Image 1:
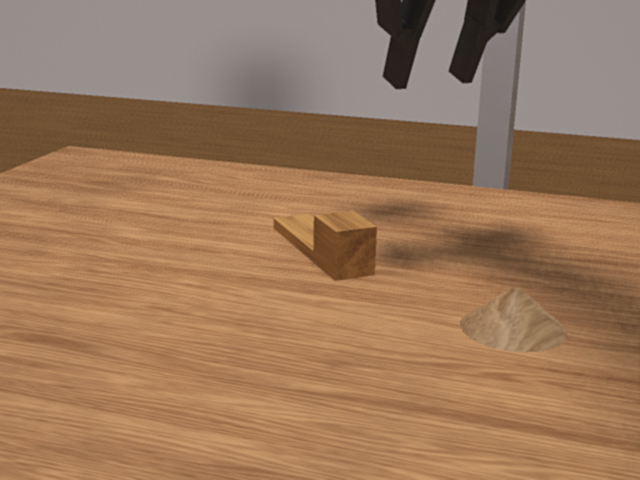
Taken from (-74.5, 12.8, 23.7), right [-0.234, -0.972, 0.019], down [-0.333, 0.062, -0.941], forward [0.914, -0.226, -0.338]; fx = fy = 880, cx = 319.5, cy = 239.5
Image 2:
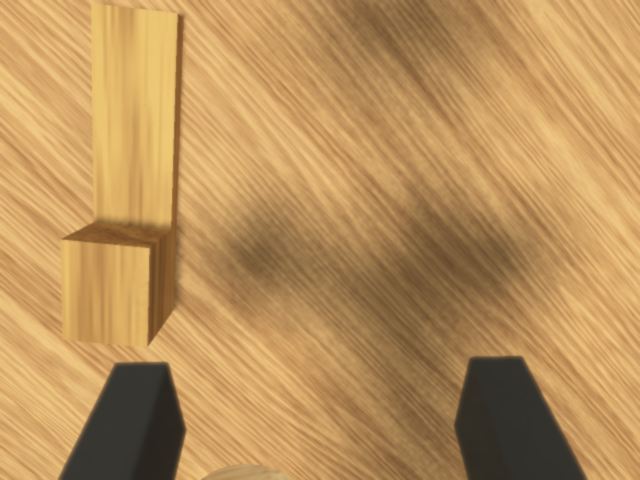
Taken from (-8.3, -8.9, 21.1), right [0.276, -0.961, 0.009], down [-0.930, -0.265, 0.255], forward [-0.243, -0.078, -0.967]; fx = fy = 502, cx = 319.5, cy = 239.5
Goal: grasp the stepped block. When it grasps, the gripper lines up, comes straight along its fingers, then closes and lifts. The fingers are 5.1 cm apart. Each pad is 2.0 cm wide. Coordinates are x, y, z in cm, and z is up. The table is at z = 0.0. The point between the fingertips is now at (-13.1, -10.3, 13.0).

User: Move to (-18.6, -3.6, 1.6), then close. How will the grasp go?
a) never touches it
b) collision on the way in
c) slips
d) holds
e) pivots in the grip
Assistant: d

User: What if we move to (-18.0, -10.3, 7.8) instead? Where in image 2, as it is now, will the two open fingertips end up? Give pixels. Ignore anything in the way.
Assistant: (189, 440) and (357, 437)

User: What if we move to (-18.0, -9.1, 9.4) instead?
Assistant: (130, 466) and (318, 463)
